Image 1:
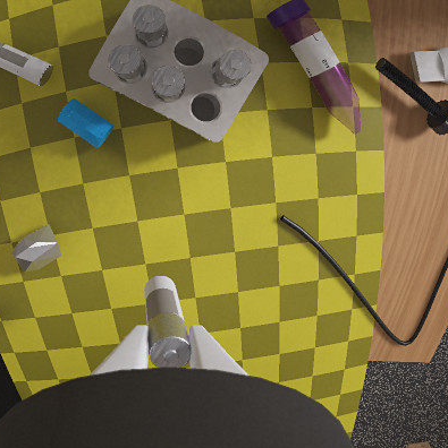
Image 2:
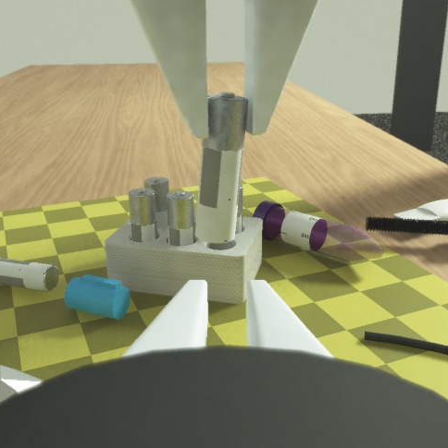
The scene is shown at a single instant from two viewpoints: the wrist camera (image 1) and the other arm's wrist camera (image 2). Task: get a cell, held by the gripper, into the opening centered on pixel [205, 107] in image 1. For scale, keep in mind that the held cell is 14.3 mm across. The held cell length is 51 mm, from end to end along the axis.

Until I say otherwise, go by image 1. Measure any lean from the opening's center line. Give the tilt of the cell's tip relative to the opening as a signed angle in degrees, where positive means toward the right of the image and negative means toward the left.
-5°
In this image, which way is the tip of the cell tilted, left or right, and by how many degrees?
Left, 5 degrees
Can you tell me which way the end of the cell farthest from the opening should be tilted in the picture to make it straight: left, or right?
Left
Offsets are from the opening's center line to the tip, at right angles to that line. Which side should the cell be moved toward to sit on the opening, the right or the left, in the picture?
right
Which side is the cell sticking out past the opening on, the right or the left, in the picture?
left
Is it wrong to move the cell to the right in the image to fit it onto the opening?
No
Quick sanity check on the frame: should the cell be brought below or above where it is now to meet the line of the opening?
Above
